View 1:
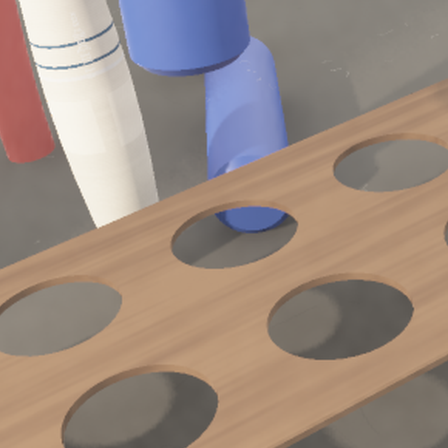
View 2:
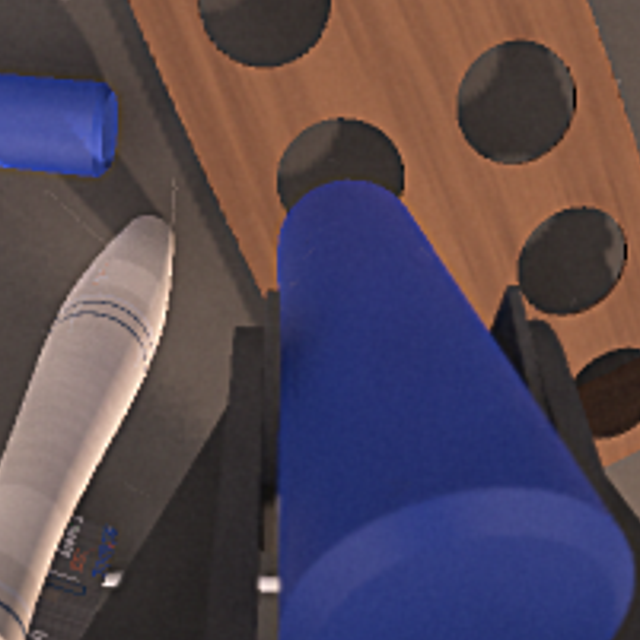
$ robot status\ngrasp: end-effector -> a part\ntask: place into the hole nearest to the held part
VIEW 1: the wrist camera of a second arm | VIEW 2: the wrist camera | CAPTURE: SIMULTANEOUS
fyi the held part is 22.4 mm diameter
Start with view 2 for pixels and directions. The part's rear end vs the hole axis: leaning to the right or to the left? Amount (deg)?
1° right

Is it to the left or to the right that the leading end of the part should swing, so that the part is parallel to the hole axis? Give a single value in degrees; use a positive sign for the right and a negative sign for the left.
1

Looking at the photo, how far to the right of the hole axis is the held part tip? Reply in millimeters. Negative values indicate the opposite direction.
-1.9

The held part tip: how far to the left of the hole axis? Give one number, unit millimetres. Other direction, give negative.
1.9

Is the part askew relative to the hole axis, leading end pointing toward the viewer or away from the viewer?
away

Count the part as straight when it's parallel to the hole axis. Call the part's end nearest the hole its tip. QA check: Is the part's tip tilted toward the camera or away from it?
The tip is tilted 4° away from the camera.
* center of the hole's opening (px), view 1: [234, 232]
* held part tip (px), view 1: [191, 56]
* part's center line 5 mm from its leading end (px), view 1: [187, 30]
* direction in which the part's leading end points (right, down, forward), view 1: [0.08, 0.79, 0.60]
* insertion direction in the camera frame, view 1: [0.15, 0.78, 0.61]
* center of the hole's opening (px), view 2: [341, 180]
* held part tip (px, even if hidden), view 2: [347, 243]
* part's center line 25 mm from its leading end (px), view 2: [363, 297]
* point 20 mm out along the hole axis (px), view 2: [349, 210]
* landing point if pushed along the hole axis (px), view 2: [331, 180]
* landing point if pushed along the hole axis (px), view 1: [233, 228]

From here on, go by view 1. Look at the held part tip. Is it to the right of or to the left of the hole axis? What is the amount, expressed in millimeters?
0.0 mm
